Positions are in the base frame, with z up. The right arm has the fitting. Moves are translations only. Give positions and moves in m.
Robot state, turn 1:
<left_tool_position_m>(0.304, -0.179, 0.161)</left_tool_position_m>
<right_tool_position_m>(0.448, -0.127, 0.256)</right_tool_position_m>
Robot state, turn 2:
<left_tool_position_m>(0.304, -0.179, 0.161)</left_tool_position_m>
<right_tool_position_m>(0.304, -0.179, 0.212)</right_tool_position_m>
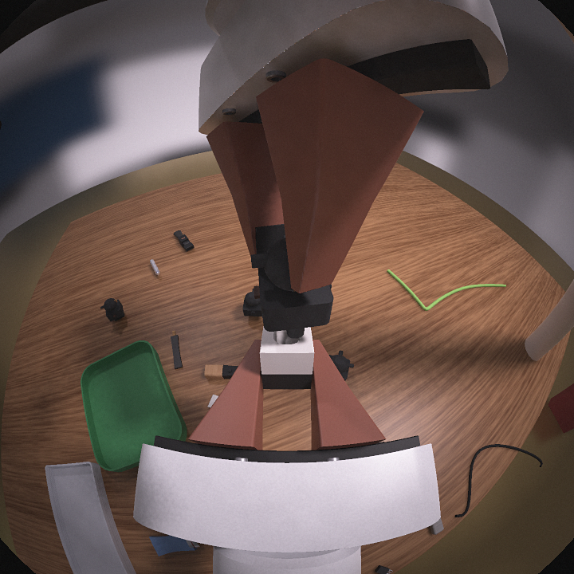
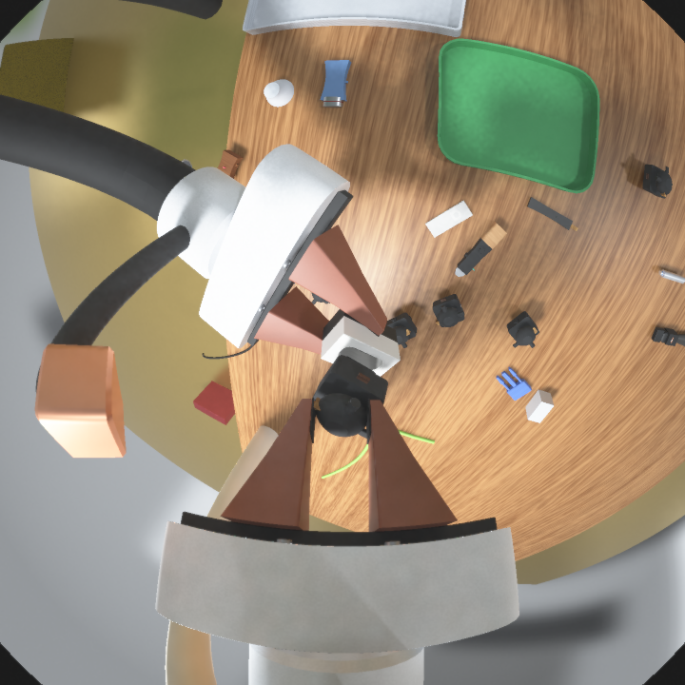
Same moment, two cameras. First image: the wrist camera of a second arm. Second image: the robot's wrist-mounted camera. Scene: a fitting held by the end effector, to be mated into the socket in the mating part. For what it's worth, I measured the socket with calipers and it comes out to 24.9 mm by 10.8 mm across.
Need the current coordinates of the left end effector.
(0.304, -0.179, 0.161)

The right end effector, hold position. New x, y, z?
(0.304, -0.179, 0.212)

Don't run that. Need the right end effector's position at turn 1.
(0.448, -0.127, 0.256)
